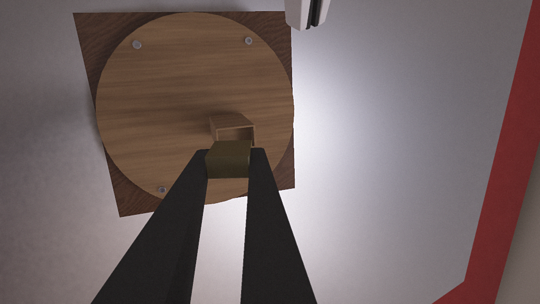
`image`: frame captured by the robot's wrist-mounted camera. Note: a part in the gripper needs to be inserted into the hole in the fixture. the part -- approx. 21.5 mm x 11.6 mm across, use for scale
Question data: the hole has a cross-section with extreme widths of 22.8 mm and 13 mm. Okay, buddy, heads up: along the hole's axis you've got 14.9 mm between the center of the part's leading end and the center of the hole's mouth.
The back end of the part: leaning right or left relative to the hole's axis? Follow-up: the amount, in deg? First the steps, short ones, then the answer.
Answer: Leading end at (234, 149)
30 mm back along its center line: (227, 167)
If it were straight, that would be at (243, 165)
The difference has a component of 15.4 px left
At about 2.02 px/mm, that's 15.4 / 2.02 = 7.6 mm
Its back end leans asin(7.6 / 30) = 15° that way, so its leading end points right
Answer: left, 15°
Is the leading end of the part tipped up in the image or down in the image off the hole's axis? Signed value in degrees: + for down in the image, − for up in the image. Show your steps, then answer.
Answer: Leading end at (234, 149)
30 mm back along its center line: (227, 167)
If it were straight, that would be at (243, 165)
The difference has a component of 0.5 px down in the image
At about 1.91 px/mm, that's 0.5 / 1.91 = 0.3 mm
Its back end leans asin(0.3 / 30) = 1° that way, so its leading end points up in the image
Answer: -1
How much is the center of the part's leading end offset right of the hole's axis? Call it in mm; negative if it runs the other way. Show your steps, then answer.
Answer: Leading end at (234, 149), hole at (236, 138)
Gap along the axis ≈ 14.9 mm
Pushed straight in, it lands at (230, 143)
Its miss has a component of 6.3 px left
Scale that way ≈ 1.56 px/mm
Offset = 6.3 / 1.56 = 4.0 mm
Answer: -4.0
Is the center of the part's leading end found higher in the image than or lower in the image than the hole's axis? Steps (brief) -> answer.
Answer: Leading end at (234, 149), hole at (236, 138)
Gap along the axis ≈ 14.9 mm
Pushed straight in, it lands at (230, 143)
Its miss has a component of 4.6 px down in the image
Scale that way ≈ 1.52 px/mm
Offset = 4.6 / 1.52 = 3.0 mm
Answer: lower
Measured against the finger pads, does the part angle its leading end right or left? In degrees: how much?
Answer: 0°
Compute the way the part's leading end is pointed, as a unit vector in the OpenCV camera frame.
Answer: [-0.02, -0.29, 0.96]
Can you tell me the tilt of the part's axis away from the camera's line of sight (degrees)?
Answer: 18°
